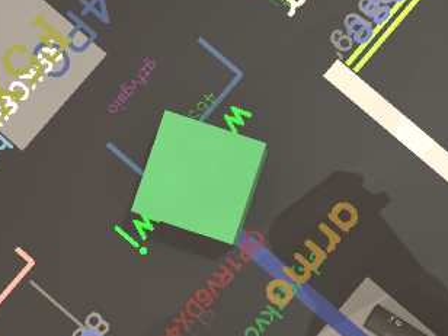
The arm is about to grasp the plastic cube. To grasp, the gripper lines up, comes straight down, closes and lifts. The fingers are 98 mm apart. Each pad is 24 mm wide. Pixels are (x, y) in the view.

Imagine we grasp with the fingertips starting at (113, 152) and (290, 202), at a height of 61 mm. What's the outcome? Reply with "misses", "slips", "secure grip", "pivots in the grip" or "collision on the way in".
misses
